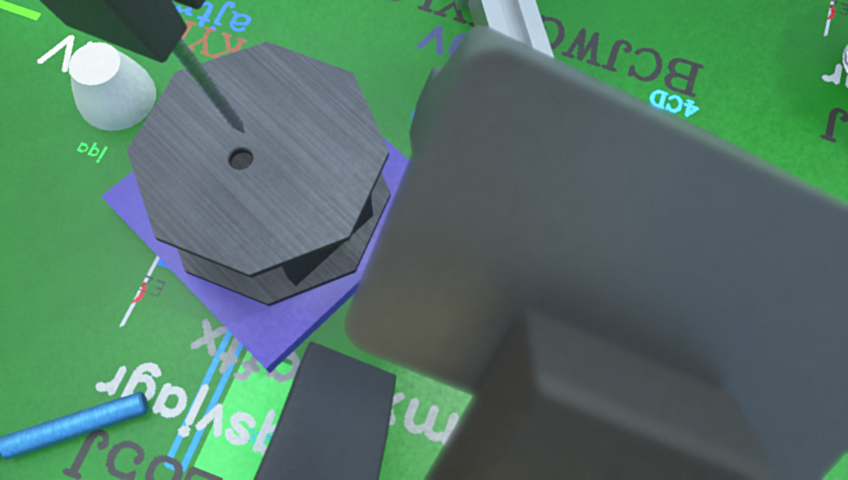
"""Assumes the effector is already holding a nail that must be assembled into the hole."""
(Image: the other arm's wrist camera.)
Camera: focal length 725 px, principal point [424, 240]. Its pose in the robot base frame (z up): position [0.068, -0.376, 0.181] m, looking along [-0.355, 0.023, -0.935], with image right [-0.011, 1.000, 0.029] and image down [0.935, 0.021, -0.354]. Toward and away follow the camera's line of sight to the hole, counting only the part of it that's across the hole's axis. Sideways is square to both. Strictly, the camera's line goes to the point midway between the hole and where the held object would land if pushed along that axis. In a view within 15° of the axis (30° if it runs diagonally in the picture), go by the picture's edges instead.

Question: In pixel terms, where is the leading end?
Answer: [243, 132]
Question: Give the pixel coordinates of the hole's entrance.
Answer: [240, 158]
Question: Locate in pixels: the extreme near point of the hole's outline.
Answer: [244, 167]
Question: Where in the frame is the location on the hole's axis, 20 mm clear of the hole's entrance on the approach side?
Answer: [220, 112]
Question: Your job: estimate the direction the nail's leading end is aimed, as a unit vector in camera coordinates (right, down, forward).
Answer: [0.17, 0.39, 0.91]
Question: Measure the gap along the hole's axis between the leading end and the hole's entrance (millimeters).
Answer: 8.5 mm
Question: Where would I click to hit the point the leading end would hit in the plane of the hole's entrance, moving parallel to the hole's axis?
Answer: [251, 150]
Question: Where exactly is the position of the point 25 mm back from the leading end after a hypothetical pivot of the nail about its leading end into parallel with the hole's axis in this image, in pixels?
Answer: [216, 66]
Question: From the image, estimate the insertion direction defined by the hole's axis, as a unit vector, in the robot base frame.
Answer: [0.00, 0.00, -1.00]
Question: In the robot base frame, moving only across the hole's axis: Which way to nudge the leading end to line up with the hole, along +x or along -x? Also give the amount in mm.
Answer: +x, 2.0 mm
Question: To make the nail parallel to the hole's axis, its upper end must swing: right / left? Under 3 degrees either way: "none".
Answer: Right
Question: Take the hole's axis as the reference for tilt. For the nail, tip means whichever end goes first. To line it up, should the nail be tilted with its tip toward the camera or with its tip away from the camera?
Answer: Tilt it 7° with its tip away from the camera.
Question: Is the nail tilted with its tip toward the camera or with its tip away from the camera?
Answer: It's tilted 7° with its tip toward the camera.
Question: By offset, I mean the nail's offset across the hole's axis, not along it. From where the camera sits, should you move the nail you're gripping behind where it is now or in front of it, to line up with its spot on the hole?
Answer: In front
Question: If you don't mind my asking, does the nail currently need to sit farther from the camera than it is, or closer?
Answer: closer
